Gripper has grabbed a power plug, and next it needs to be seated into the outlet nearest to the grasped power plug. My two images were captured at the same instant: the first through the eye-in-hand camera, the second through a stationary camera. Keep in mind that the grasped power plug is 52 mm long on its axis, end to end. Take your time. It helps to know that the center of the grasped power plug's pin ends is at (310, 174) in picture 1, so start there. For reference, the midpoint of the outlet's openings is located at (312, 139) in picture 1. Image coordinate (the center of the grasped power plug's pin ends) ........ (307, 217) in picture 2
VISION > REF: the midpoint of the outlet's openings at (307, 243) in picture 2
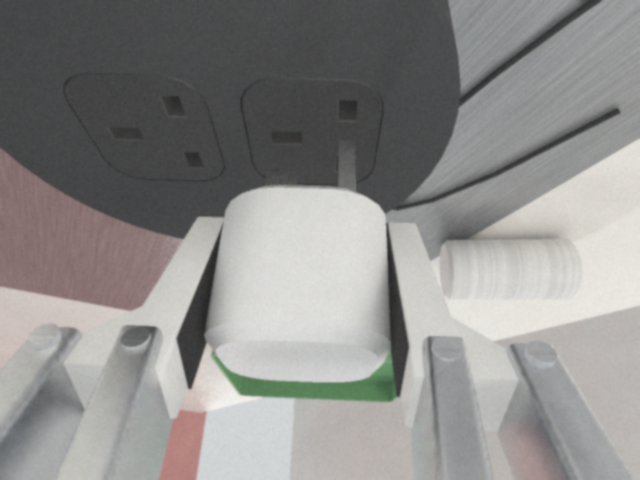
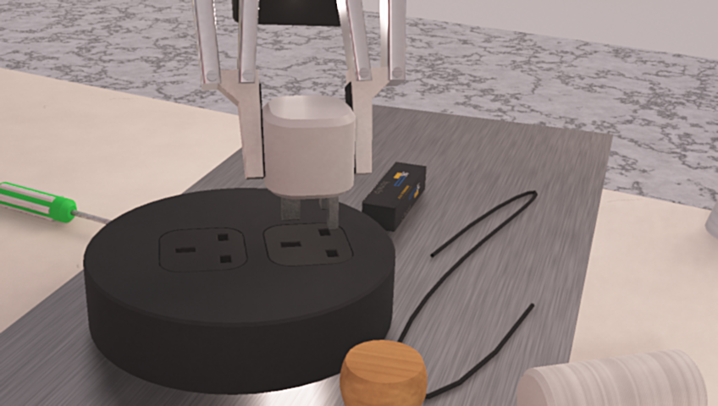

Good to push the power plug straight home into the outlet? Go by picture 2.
Yes. It's lined up and straight, so guide it straight in.
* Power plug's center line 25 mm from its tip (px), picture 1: (305, 254)
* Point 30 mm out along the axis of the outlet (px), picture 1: (307, 228)
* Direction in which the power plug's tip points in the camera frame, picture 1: [0.04, -0.87, 0.50]
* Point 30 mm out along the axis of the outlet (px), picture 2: (308, 181)
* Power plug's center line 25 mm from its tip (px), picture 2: (307, 165)
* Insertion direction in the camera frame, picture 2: [-0.03, 0.92, 0.39]
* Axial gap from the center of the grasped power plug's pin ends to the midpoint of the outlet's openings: 12.6 mm
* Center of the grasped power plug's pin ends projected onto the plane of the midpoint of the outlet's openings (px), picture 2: (307, 243)
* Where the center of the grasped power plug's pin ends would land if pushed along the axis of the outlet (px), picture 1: (312, 139)
